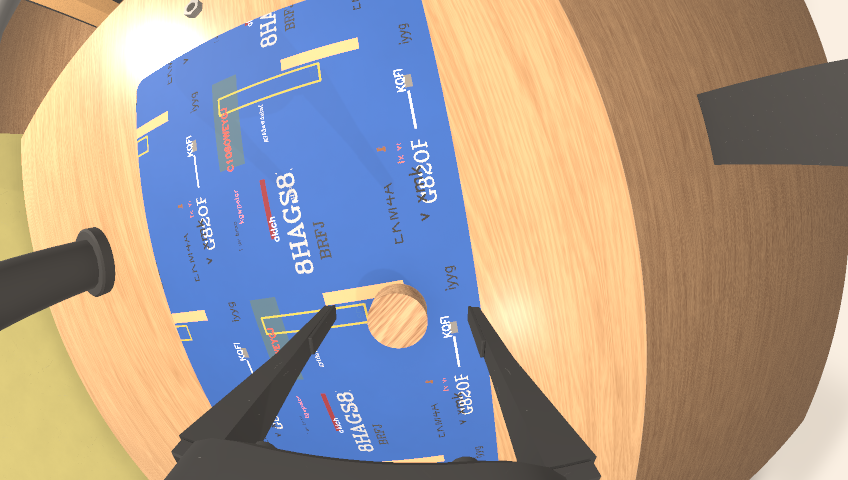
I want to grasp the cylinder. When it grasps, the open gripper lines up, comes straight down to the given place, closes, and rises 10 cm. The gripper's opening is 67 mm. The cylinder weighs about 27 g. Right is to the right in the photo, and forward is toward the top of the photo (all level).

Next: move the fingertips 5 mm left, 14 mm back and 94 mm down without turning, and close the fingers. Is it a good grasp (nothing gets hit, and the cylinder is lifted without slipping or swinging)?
No.

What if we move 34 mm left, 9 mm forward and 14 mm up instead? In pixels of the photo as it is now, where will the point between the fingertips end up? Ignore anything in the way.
(325, 304)

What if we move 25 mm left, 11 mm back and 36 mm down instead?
(364, 307)

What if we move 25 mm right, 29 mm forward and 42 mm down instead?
(444, 242)

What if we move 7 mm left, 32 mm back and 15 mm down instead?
(391, 353)
